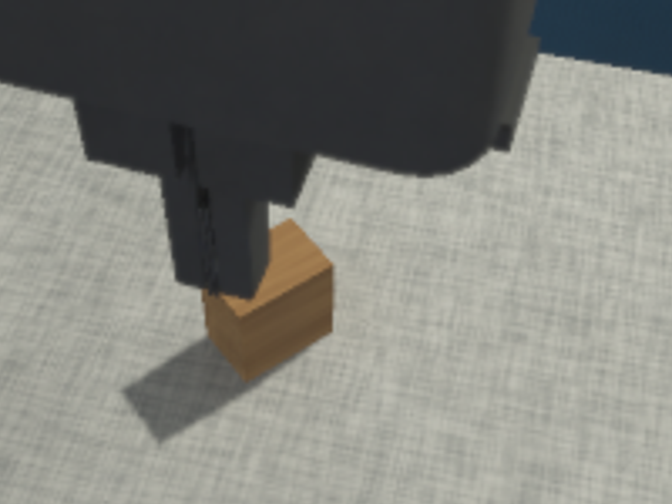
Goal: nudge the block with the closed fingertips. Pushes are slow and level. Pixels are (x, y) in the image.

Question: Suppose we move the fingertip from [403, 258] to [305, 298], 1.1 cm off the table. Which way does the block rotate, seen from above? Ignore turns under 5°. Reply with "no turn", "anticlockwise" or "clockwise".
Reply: no turn
